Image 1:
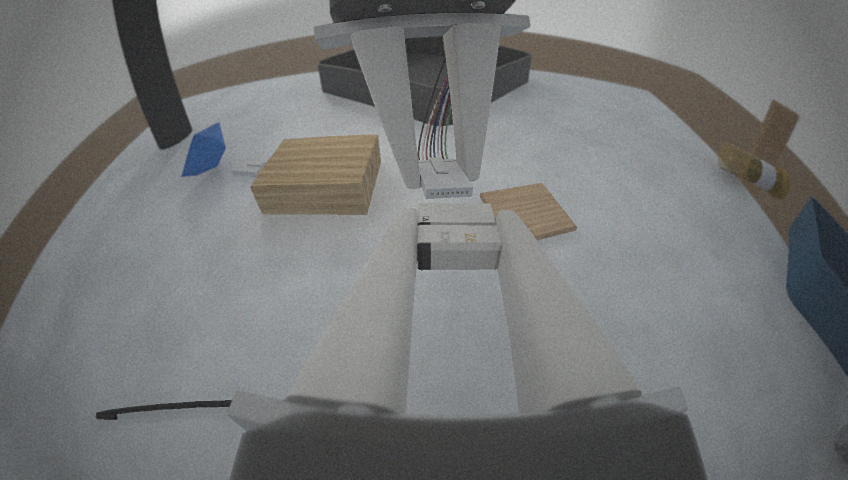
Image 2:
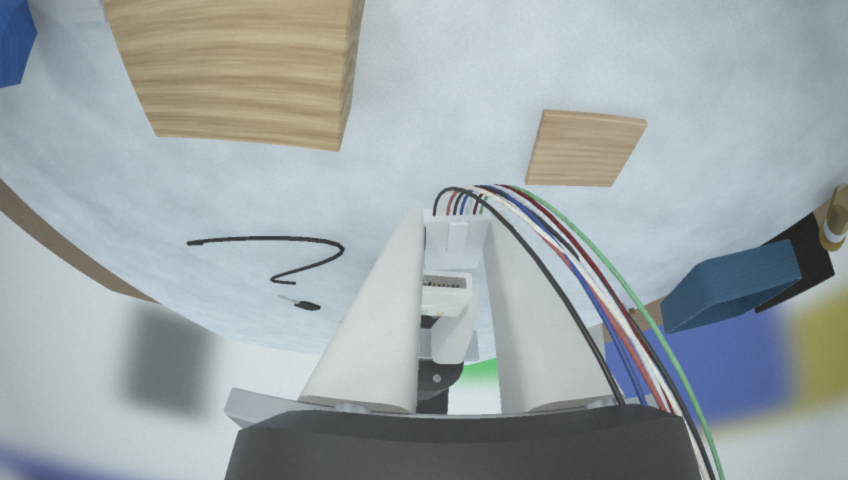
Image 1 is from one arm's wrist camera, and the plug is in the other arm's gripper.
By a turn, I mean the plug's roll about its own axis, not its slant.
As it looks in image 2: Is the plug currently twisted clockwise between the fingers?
no
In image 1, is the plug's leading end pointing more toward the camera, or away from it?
toward
